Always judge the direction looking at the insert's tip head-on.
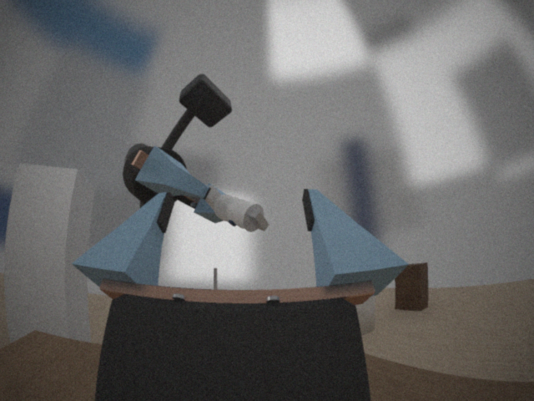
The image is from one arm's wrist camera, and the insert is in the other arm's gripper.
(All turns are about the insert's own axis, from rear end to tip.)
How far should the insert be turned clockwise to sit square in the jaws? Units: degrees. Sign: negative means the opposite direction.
-15.9

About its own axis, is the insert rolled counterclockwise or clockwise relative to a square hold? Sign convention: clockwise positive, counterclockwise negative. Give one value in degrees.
15.9
